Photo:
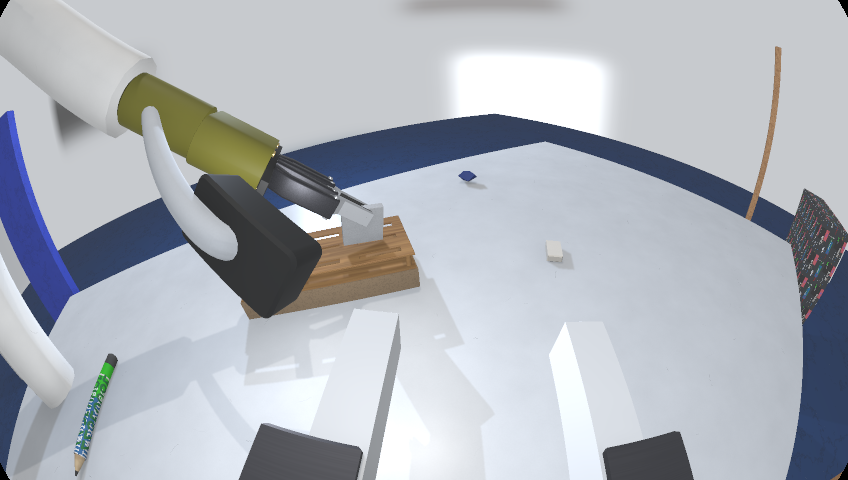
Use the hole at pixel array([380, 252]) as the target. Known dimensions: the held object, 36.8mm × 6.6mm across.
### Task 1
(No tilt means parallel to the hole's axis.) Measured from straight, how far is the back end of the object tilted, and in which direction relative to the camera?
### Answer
9.7°, toward the camera

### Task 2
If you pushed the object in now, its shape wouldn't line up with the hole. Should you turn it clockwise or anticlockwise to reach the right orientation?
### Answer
Turn it clockwise.

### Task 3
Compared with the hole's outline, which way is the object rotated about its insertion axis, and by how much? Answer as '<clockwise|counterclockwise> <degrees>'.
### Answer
counterclockwise 6.7

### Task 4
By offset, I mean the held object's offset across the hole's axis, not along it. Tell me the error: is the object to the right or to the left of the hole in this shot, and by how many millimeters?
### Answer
To the left, 13.3 millimeters

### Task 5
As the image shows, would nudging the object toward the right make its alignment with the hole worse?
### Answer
No

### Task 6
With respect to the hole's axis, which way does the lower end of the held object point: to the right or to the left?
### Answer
left

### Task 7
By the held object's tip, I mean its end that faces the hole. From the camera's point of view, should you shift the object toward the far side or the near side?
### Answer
The near side
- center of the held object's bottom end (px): [363, 240]
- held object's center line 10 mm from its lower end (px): [362, 231]
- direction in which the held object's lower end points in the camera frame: [-0.10, 0.77, 0.63]
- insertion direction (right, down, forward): [0.07, 0.85, 0.52]
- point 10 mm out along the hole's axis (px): [378, 243]
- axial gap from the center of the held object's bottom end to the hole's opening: 0.43 cm
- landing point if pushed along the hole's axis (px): [363, 244]
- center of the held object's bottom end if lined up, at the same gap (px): [379, 248]
